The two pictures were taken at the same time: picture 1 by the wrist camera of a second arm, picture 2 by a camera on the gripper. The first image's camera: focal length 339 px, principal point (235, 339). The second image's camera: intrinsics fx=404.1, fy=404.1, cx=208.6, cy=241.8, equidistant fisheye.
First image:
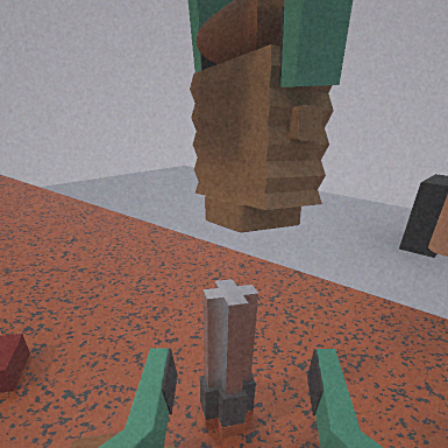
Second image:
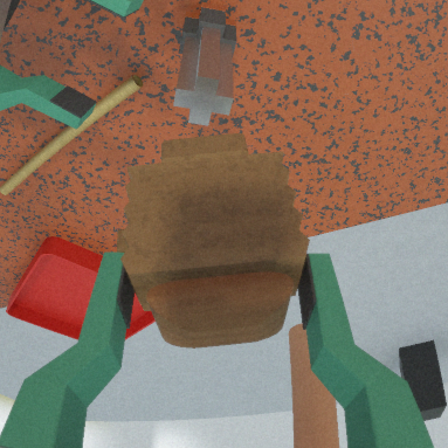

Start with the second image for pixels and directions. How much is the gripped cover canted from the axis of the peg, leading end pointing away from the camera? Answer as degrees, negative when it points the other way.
-1

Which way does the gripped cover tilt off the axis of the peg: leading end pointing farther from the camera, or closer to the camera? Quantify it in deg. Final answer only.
1° closer

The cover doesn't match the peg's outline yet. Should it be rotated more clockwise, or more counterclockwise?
It should be rotated more clockwise.

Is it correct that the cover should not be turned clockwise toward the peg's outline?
No

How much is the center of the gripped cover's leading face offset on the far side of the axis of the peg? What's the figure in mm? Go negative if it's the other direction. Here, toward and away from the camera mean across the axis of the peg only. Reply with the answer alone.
9.1

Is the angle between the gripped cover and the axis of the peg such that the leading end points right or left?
Left

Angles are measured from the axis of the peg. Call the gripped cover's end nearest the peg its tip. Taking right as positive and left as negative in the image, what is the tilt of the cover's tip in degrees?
-6°

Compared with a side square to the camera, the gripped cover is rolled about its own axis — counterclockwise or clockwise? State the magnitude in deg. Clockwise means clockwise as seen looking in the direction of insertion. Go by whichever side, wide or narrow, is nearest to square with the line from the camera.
1° clockwise

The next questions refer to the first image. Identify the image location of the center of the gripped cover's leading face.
(251, 222)

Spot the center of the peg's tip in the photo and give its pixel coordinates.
(230, 291)

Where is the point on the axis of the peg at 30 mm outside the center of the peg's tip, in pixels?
(233, 220)

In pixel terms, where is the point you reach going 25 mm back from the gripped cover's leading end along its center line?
(253, 150)

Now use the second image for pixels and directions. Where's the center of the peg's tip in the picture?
(203, 101)

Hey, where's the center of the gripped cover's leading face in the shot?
(205, 166)

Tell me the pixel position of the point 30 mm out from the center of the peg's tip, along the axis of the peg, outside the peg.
(199, 150)

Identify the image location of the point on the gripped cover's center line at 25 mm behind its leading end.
(211, 220)

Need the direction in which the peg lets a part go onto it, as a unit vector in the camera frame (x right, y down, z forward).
[0.03, -0.80, 0.60]

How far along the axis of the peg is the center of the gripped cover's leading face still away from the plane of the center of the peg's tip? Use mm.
27.8 mm

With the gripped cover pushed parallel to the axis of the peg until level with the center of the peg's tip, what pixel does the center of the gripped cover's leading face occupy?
(207, 120)

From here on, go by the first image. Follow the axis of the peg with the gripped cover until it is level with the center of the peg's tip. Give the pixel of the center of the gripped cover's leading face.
(247, 285)

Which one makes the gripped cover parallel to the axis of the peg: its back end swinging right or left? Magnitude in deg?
2° right
